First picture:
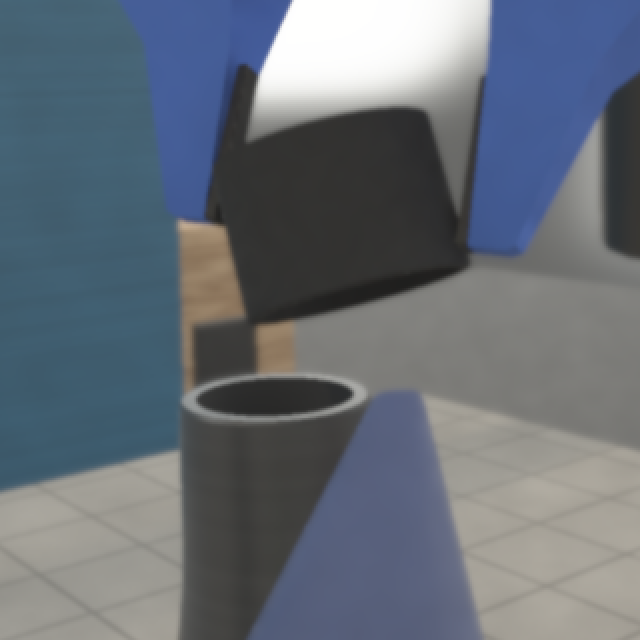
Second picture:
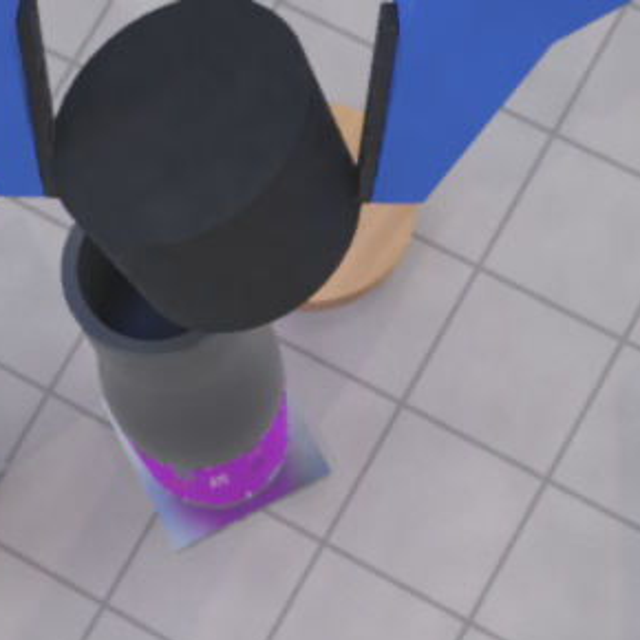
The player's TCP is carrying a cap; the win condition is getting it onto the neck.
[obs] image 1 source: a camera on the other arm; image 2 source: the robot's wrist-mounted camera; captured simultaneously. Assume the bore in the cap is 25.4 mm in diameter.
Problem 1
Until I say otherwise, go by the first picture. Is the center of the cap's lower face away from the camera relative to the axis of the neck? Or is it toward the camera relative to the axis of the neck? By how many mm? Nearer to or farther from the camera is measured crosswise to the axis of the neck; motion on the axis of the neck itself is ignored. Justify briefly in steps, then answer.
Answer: The first picture: leading end at (360,295), neck at (275,395)
The second picture: leading end at (242,221), neck at (153,265)
Let g be the gap along the axis, d the offset away from the first picture's camera, and s the offset to the right in the first picture
s ≈ 10.9 mm
In the first picture it looks 11.2 mm out along the axis: 0.97 g + 0.24 d - 0.01 s = 11.2
In the second picture it looks 1.1 mm out along the axis: 0.39 g + 0.92 d + 0.06 s = 1.1
Solving: g = 12.9 mm, d = -5.0 mm
Answer: 5.0 mm toward

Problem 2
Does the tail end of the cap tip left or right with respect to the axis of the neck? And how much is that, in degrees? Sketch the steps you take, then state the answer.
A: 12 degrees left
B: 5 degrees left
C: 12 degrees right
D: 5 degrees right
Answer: Leading end at (360,295)
10 mm back along its center line: (339,216)
If it were straight, that would be at (357,213)
The difference has a component of 17.3 px left
At about 8.17 px/mm, that's 17.3 / 8.17 = 2.1 mm
Its tail end leans asin(2.1 / 10) = 12° that way, so its leading end points right
Answer: A

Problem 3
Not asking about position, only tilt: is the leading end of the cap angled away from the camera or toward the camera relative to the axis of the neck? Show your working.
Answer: If it were straight, the cap would be seen about 80° from end-on
It's seen about 95° from end-on
Its tail end leans 95 - 80 = 15° away from the camera, so its leading end points toward the camera
Answer: Toward

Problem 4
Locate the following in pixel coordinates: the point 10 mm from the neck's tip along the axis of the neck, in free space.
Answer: (272,315)

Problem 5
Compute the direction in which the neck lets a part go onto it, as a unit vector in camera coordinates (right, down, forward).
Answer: [0.03, 1.00, -0.02]

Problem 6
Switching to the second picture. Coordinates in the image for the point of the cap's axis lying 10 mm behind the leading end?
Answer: (209,171)

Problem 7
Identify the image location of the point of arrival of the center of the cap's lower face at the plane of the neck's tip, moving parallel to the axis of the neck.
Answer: (248,264)

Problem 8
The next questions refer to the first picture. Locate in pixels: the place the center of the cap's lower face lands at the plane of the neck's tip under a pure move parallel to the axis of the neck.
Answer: (363,402)

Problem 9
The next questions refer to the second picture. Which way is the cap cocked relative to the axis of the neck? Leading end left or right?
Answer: Right

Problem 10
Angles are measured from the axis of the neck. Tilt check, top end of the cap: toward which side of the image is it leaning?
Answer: Left
